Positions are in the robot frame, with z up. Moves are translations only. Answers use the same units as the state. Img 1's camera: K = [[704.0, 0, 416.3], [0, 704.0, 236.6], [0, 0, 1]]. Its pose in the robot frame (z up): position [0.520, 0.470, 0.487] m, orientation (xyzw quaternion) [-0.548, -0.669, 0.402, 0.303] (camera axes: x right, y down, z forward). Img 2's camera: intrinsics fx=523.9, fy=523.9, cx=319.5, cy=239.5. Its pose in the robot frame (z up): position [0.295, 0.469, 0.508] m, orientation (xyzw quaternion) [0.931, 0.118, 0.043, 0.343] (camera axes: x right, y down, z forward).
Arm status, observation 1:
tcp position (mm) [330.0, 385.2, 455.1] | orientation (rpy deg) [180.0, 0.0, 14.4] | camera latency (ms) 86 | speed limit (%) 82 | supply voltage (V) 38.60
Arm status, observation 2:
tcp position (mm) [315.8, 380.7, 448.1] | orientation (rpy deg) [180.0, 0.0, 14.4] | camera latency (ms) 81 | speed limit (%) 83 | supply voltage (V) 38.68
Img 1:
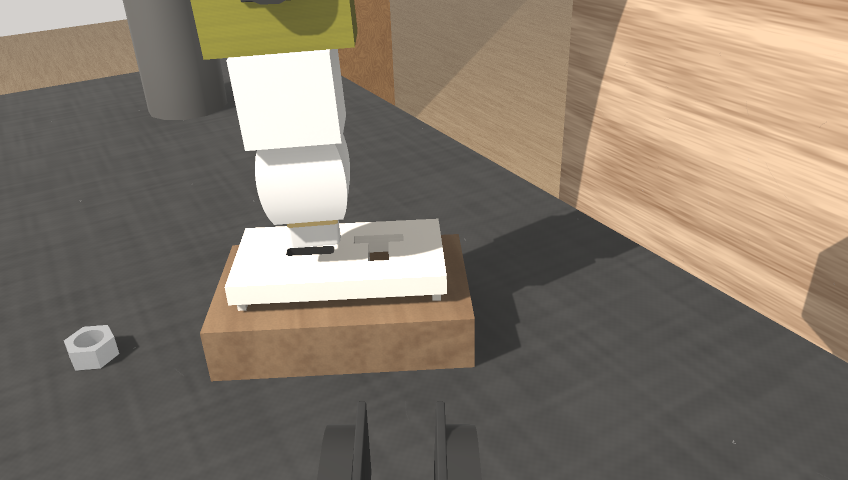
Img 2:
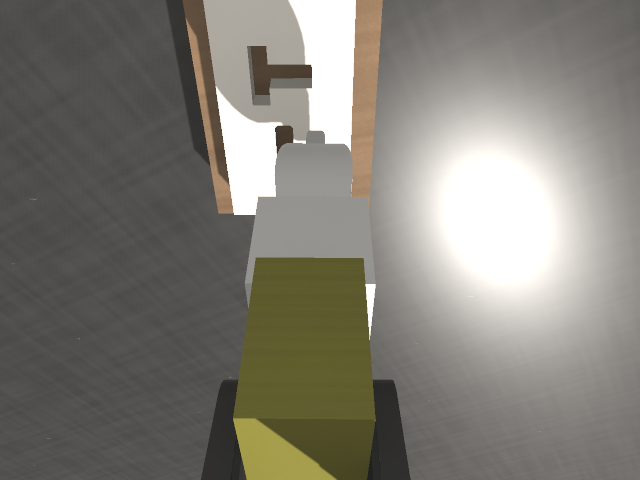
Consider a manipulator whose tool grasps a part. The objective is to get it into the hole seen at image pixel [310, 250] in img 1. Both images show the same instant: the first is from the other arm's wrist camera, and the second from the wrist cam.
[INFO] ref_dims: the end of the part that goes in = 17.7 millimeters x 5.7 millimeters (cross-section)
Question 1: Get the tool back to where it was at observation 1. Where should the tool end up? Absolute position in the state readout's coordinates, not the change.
[330.0, 385.2, 455.1]

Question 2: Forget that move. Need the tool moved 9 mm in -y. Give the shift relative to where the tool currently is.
[0.0, -9.0, 0.0]

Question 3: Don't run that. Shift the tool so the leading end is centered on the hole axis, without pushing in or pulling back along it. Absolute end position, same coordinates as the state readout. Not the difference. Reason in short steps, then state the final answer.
Now at [315.8, 380.7, 448.1]
Move by [-9.1, -6.6, 0.0]
x: 315.8 - 9.1 = 306.7
y: 380.7 - 6.6 = 374.1
z: 448.1 + 0.0 = 448.1
Final answer: [306.7, 374.1, 448.1]
